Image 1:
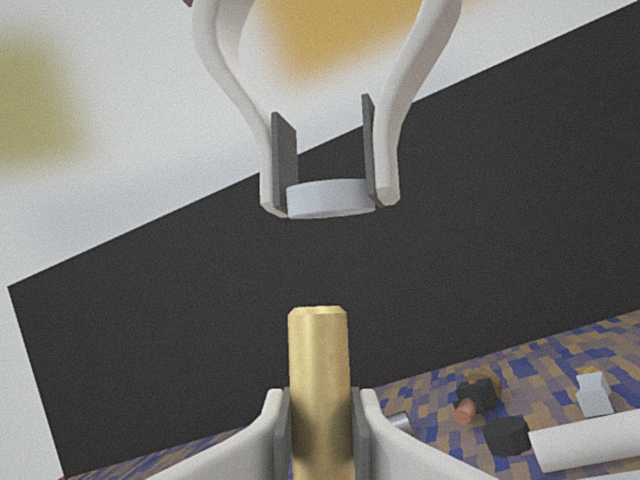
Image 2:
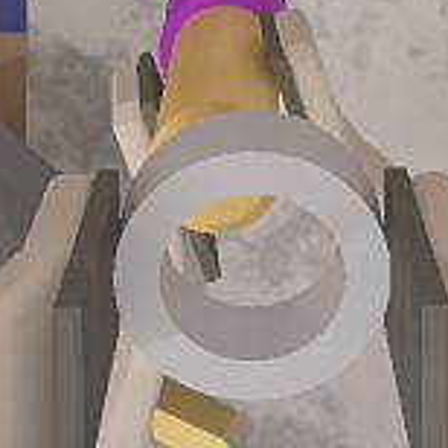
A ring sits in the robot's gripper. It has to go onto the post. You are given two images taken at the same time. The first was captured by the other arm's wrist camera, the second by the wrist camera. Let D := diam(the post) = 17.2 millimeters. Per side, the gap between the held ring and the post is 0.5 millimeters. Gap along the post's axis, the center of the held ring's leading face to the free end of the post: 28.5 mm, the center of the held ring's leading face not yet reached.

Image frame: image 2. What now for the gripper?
Swing the ring's rear end 9° toward the camera, pivoting on its leading end. Shift the ring 4.3 mm left and 5.0 mm away from the camera. Then push it straight on.
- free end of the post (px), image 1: [316, 307]
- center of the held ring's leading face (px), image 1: [331, 214]
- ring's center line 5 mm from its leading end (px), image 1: [330, 198]
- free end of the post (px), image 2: [215, 173]
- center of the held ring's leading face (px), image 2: [251, 228]
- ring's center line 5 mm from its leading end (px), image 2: [252, 256]
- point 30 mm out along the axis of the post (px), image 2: [207, 280]
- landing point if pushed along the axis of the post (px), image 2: [251, 135]
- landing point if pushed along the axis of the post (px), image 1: [336, 306]

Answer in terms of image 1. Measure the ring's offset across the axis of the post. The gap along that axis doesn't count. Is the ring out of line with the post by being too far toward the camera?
No
